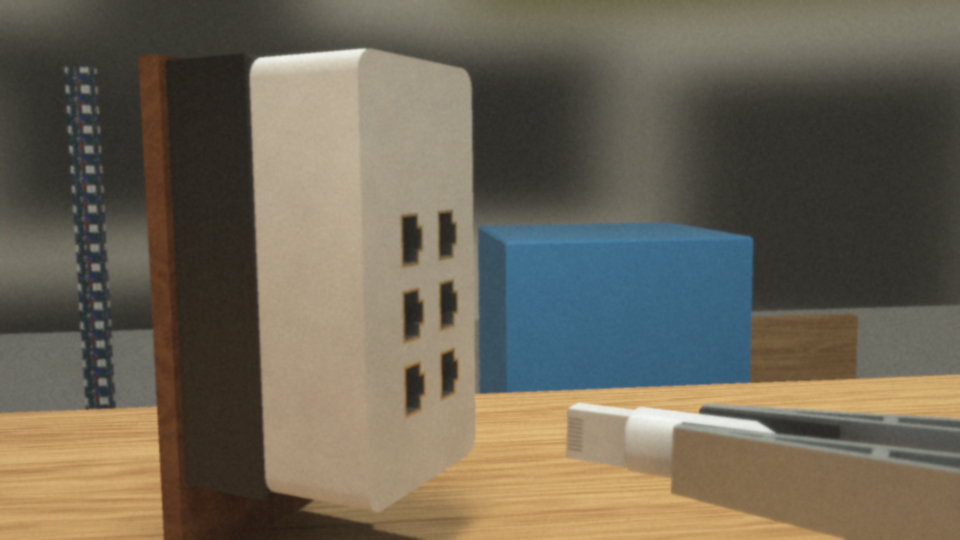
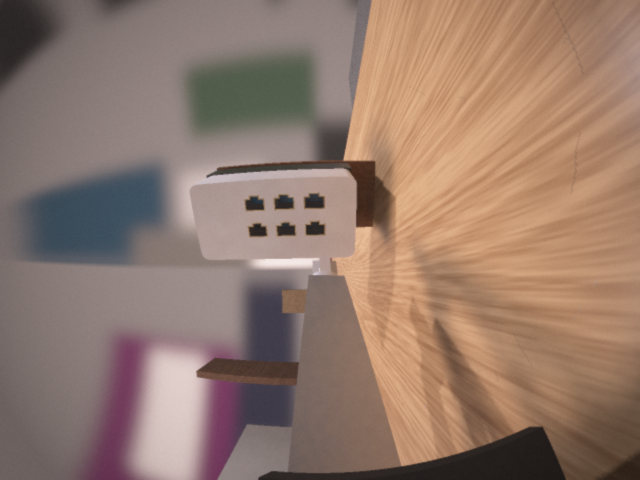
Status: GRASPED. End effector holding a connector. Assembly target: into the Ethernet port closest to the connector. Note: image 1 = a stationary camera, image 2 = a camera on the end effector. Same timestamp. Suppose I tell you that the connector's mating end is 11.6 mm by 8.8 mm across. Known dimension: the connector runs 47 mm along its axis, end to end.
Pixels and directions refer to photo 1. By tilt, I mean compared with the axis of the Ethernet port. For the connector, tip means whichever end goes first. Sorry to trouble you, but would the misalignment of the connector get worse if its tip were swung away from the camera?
Yes

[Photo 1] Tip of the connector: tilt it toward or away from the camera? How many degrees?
Toward, 2°

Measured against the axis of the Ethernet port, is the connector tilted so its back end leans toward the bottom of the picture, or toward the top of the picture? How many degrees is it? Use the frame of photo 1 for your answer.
Down, 1°

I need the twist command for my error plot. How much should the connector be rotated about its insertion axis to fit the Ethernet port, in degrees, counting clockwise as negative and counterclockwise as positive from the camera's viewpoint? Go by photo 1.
3°

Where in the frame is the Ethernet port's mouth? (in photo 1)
(412, 389)

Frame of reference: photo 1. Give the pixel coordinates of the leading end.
(571, 430)

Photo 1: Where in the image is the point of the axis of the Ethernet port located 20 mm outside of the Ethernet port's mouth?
(482, 397)

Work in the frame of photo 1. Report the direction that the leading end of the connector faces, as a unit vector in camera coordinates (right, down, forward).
[-0.88, -0.04, 0.47]

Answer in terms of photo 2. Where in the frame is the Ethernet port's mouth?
(315, 229)

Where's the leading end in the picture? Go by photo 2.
(324, 265)

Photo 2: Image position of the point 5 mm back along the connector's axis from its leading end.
(324, 271)

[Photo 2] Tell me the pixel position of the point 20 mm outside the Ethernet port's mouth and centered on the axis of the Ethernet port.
(314, 242)

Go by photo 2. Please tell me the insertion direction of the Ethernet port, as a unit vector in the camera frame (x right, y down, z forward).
[-0.01, -0.42, 0.91]

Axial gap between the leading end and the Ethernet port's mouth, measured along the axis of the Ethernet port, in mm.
43.9 mm

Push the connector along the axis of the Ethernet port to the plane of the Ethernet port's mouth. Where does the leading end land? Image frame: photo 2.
(322, 231)

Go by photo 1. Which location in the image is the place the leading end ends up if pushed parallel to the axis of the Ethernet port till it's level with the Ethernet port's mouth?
(410, 408)
